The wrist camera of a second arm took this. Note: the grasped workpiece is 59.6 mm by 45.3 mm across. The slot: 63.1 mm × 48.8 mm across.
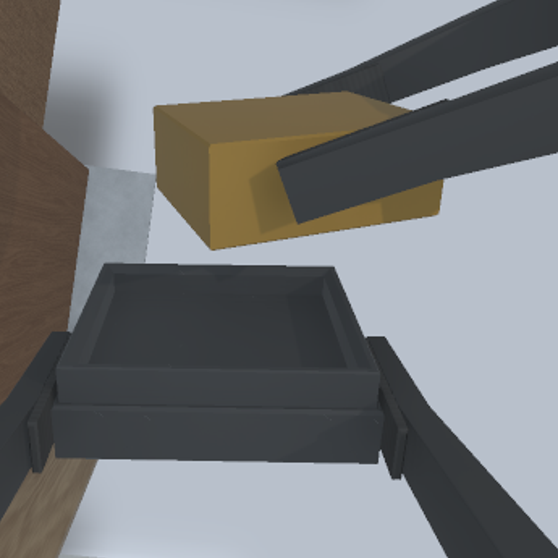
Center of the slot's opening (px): (218, 308)
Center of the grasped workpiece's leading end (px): (288, 201)
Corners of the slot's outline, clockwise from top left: (113, 267), (324, 270), (360, 363), (75, 358)
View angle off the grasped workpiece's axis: 70°
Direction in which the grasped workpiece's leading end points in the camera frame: [0.01, 0.93, 0.38]
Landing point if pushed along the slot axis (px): (283, 288)
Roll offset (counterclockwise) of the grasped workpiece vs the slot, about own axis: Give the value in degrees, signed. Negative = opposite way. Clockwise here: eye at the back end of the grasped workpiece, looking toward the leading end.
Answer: +20
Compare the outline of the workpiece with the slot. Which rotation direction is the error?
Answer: Counterclockwise
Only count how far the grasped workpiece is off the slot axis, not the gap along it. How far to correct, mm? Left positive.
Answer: 17.2 mm
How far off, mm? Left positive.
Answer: -17.2 mm
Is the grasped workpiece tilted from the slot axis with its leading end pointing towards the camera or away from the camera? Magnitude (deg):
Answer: Away, 2°
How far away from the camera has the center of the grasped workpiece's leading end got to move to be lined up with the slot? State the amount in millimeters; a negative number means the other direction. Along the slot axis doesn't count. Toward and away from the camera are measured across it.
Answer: -13.2
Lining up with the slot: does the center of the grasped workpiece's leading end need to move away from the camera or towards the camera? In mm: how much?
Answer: Towards, 13.2 mm
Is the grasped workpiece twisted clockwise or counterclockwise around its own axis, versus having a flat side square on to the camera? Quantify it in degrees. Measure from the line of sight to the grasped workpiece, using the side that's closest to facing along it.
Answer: Counterclockwise, 27°
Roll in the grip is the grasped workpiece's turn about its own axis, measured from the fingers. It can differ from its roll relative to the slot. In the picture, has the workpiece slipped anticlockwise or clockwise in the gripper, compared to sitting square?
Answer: anticlockwise
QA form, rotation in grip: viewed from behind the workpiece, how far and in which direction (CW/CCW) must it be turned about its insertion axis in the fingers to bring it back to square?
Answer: 20° CW
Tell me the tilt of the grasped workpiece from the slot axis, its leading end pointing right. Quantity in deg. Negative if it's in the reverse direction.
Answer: +1
